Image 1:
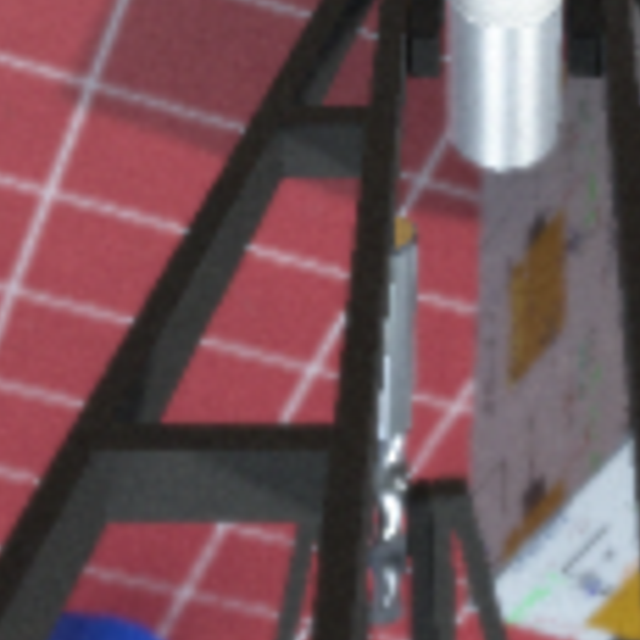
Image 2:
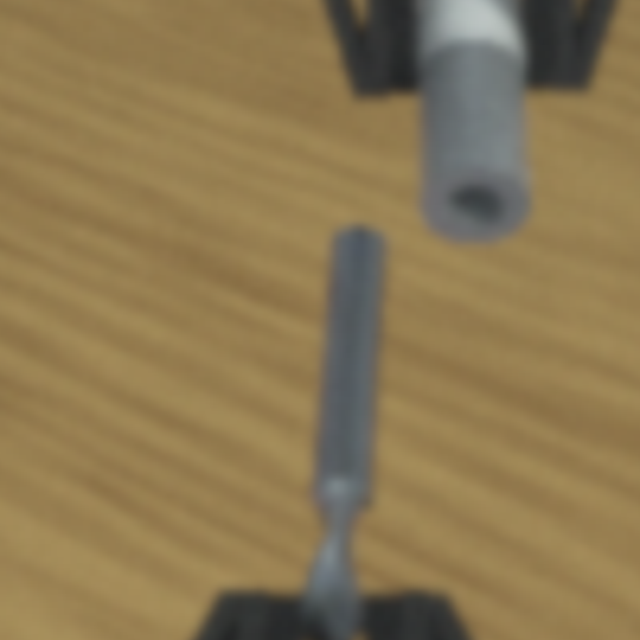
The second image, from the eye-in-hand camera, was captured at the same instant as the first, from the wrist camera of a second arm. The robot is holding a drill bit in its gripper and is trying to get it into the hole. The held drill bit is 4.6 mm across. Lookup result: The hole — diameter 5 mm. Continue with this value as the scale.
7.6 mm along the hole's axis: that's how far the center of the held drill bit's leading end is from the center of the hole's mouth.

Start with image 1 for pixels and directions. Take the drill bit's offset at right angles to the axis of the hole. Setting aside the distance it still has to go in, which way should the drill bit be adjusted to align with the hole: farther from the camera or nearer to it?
Farther
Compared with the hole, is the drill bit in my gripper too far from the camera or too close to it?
It's too close to the camera.
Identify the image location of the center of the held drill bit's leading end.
(391, 231)
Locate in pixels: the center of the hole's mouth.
(503, 129)
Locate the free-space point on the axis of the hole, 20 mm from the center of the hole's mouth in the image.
(501, 289)
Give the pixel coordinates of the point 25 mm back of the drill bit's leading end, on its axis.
(387, 421)
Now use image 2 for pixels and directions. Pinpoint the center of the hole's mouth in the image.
(475, 206)
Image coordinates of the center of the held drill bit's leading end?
(359, 241)
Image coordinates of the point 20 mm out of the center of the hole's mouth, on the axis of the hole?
(482, 400)
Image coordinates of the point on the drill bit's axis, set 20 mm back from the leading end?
(345, 444)
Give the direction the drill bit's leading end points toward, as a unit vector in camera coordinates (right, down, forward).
[0.05, -0.81, 0.58]
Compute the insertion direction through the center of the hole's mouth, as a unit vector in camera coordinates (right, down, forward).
[0.01, -0.82, 0.57]
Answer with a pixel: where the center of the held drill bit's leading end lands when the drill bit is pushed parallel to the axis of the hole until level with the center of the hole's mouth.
(360, 170)
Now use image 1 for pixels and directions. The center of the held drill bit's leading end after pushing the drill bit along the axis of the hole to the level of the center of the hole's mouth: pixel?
(388, 167)
